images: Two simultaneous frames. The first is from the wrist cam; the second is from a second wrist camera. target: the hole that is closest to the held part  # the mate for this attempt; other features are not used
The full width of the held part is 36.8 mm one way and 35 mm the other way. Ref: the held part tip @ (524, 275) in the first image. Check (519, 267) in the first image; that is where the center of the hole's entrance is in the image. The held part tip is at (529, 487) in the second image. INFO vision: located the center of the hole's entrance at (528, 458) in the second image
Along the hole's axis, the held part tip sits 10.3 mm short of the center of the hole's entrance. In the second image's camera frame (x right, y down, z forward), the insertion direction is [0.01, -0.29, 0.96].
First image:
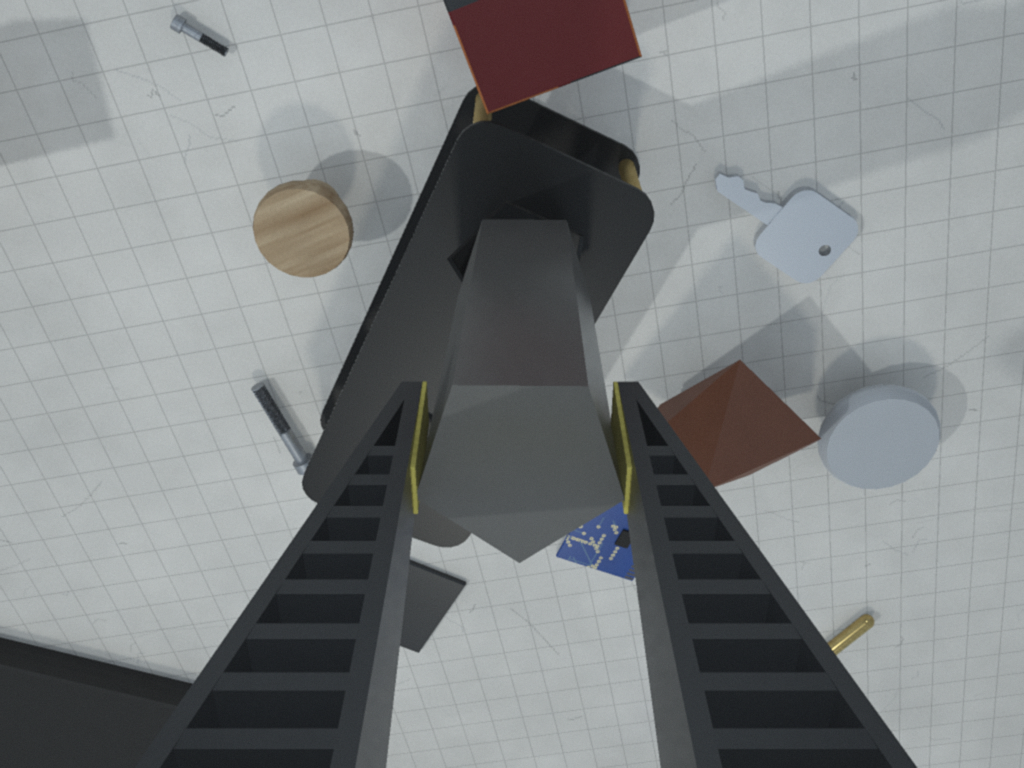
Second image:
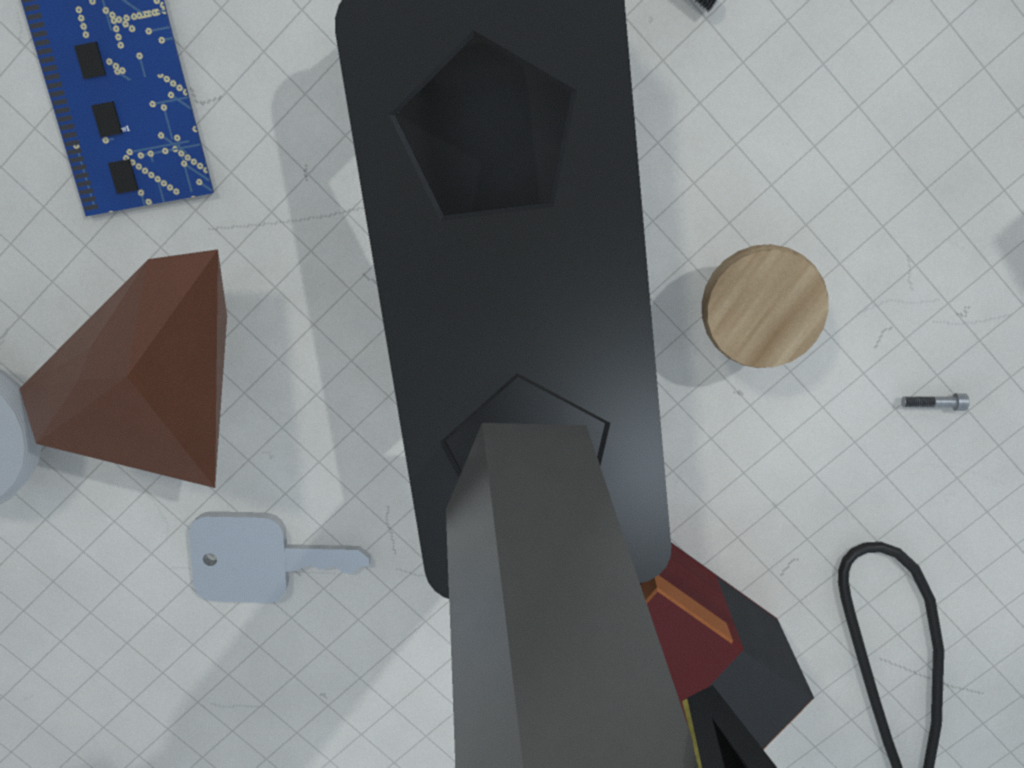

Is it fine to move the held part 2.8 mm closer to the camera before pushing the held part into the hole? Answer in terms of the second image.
No. Swing the held part's back end 5.3 degrees left and 6.6 degrees closer to the camera, pivoting on its tip. Turn it 25.5 degrees clockwise, as seen from its back end. Then make that move, and guide it straight in.

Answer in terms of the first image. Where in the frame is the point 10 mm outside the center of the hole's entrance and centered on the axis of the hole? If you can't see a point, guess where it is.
(519, 283)

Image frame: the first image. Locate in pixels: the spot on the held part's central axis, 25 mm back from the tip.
(523, 304)

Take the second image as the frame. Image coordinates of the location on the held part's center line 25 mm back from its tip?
(541, 548)

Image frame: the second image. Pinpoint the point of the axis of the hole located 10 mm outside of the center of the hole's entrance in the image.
(528, 474)

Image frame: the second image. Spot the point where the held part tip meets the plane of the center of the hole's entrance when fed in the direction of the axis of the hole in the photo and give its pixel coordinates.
(529, 469)

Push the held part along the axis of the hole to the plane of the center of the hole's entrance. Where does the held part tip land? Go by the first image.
(523, 259)

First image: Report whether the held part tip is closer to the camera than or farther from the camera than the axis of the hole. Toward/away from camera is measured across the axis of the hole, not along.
Closer

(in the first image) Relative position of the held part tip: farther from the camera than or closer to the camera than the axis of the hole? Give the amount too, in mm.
2.5 mm closer
